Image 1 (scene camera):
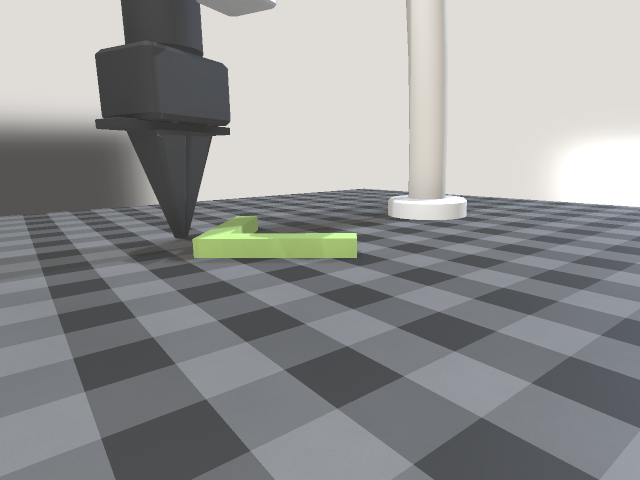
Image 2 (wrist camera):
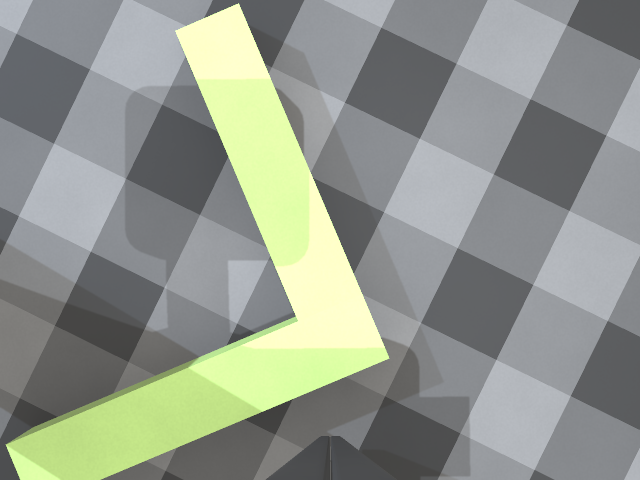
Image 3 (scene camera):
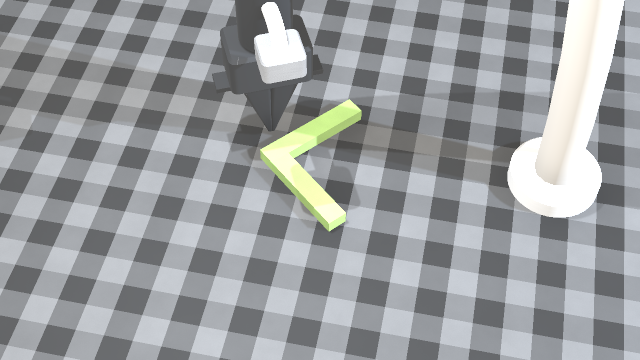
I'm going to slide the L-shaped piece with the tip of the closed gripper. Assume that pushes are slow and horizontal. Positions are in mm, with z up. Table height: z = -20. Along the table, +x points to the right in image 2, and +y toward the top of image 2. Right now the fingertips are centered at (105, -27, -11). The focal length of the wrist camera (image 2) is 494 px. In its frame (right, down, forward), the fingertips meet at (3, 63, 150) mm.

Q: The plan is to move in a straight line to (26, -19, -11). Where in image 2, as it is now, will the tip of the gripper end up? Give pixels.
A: (72, 421)

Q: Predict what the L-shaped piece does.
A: It slides, and turns clockwise by about 15° (seen from above).

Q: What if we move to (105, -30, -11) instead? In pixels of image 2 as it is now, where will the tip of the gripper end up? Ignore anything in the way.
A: (330, 457)
